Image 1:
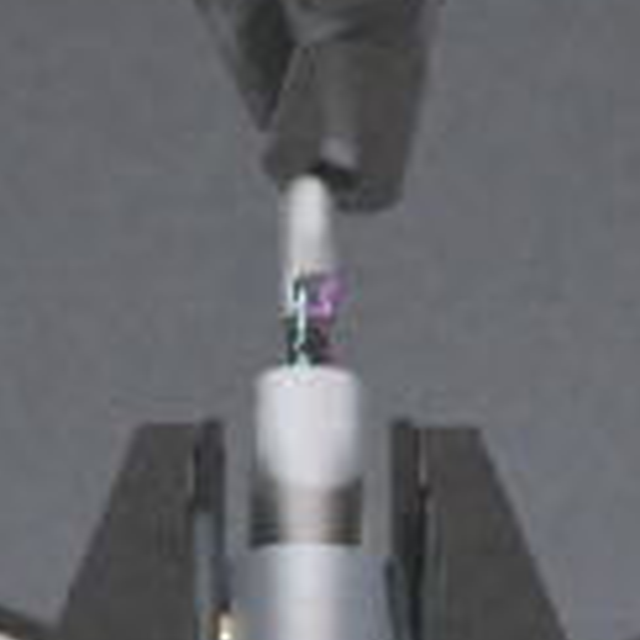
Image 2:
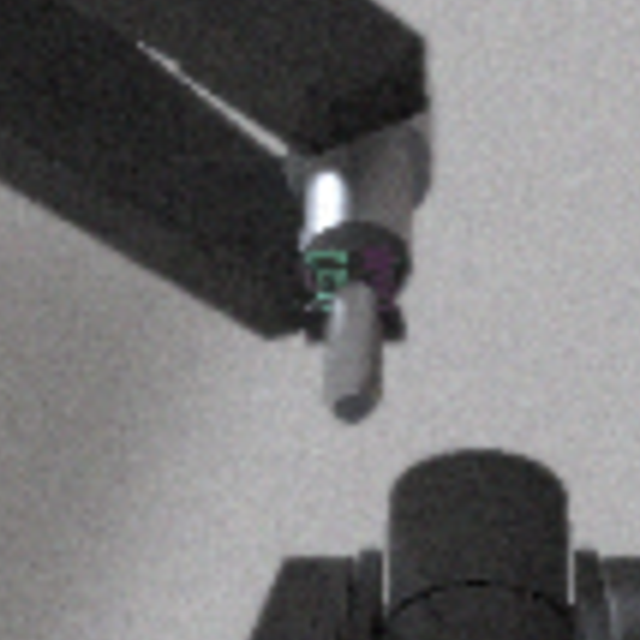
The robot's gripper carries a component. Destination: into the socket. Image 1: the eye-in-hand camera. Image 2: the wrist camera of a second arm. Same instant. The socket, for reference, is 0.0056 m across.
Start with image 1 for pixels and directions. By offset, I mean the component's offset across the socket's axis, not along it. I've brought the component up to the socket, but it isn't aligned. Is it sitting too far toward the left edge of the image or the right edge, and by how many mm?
The left edge, 2.1 mm
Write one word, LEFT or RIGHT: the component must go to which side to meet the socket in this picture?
RIGHT
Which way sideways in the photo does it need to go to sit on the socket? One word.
right
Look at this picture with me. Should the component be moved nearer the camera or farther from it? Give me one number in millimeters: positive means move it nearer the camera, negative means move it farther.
-10.6 mm
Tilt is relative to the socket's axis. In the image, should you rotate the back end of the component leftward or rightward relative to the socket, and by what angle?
Leftward, 14°
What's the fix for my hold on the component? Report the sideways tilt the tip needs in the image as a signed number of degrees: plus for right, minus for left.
14°
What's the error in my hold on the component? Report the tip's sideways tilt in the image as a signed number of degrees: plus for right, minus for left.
-14°
